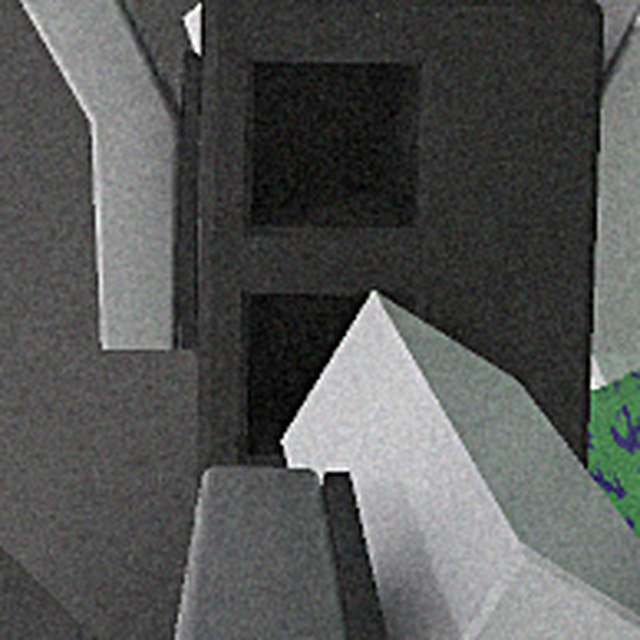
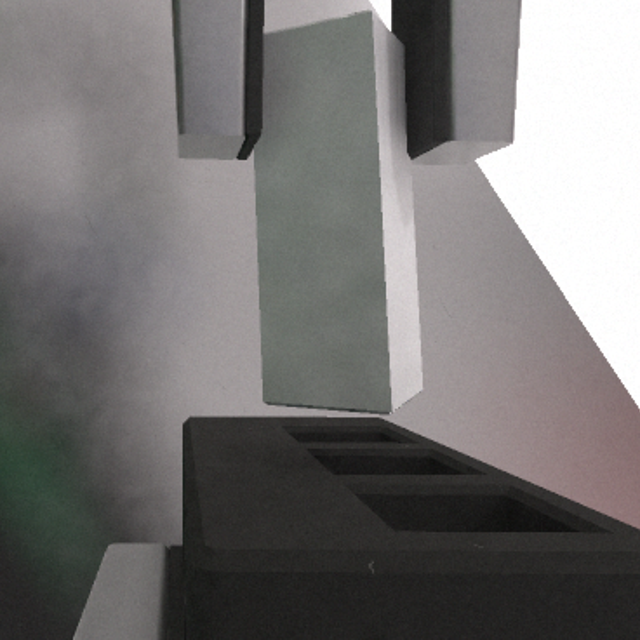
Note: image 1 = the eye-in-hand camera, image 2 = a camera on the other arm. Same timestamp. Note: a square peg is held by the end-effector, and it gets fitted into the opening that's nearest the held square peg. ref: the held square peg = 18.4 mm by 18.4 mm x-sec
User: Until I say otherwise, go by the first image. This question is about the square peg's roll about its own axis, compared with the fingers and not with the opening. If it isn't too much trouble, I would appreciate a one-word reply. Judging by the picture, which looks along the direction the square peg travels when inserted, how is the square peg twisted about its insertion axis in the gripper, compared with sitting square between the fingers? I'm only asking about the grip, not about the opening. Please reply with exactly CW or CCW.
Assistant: CW

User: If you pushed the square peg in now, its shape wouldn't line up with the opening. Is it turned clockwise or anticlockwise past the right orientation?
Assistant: It's turned clockwise past it.

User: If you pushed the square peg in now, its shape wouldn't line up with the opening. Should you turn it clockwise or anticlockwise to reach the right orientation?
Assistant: Turn it anticlockwise.

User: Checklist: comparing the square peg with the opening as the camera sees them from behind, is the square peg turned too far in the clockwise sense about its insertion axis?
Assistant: Yes

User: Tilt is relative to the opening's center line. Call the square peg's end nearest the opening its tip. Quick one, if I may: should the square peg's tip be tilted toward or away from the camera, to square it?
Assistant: Toward

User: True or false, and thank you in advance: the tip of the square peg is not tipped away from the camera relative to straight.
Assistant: False

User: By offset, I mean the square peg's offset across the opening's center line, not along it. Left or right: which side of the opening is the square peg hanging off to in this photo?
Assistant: right

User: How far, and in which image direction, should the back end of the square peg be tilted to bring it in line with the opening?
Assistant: 3° to the left

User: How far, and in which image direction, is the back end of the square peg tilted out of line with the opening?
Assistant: 3° to the right

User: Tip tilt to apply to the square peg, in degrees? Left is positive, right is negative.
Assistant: -3°
